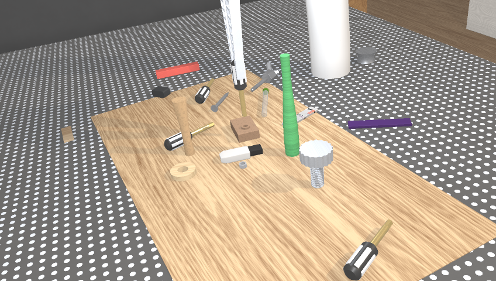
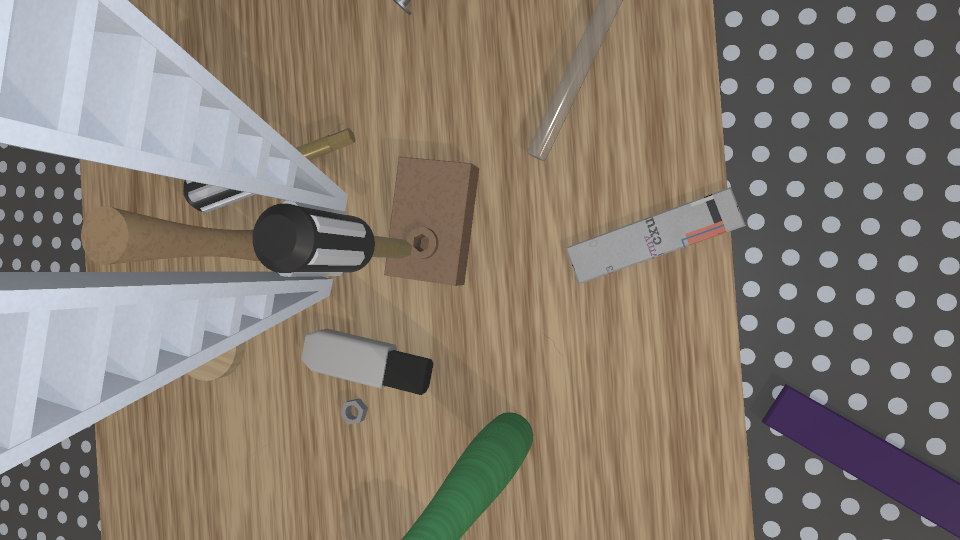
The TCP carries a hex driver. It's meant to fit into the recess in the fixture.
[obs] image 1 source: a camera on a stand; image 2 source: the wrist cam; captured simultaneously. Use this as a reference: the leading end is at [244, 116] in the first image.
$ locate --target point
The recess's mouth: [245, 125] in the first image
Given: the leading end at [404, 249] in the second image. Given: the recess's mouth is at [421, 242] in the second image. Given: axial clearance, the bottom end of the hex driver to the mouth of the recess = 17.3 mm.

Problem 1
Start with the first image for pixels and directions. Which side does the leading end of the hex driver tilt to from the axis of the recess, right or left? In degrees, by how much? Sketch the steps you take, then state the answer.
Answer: Leading end at [244, 116]
50 mm back along its center line: [240, 83]
If it were straight, that would be at [240, 83]
The difference has a component of 0.0 px right
At about 0.73 px/mm, that's 0.0 / 0.73 = 0.0 mm
Its rear end leans asin(0.0 / 50) = 0° that way
Answer: 0°
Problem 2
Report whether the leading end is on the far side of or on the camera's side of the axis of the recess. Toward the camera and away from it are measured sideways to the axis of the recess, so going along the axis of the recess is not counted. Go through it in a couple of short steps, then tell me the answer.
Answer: The first image: leading end at [244, 116], recess at [245, 125]
The second image: leading end at [404, 249], recess at [421, 242]
Let g be the gap along the axis, d the offset away from the first image's camera, and s the offset to the right in the first image
s ≈ 0.6 mm
In the first image it looks 13.9 mm out along the axis: 0.88 g + 0.47 d = 13.9
In the second image it looks 3.1 mm across the axis (down is positive): -0.98 d + 0.2 s = 3.1
Solving: g = 17.4 mm, d = -3.0 mm
Answer: camera's side
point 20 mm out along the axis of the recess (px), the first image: [243, 113]
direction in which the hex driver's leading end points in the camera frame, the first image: [0.12, 0.86, 0.50]
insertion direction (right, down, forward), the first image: [0.12, 0.86, 0.50]
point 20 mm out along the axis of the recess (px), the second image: [402, 240]
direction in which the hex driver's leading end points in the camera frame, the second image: [0.25, 0.00, 0.97]
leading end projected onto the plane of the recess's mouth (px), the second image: [420, 250]
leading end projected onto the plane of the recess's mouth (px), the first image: [246, 126]
